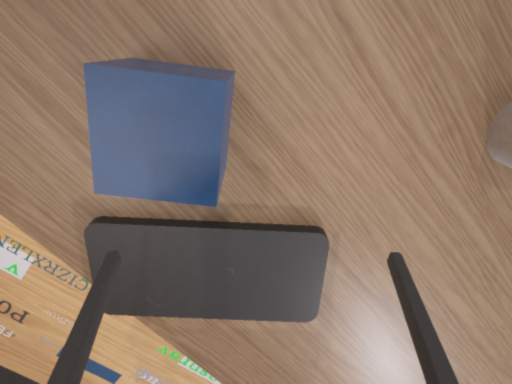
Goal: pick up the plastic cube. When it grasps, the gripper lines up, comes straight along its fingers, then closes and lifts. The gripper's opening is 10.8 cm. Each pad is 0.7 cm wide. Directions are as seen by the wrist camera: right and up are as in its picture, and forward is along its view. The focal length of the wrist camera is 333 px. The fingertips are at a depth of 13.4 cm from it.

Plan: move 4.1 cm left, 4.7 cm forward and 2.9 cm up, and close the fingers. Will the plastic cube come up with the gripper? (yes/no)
no
